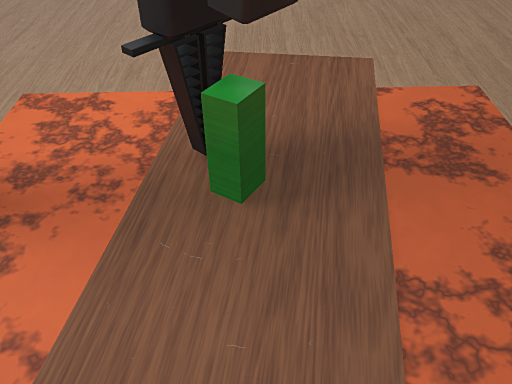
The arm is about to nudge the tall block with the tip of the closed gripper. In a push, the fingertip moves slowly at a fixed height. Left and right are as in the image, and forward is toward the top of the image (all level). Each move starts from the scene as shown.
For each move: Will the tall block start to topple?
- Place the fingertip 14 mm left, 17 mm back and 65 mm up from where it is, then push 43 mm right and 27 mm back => Yes
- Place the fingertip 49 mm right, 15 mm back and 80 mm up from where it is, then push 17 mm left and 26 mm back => Yes
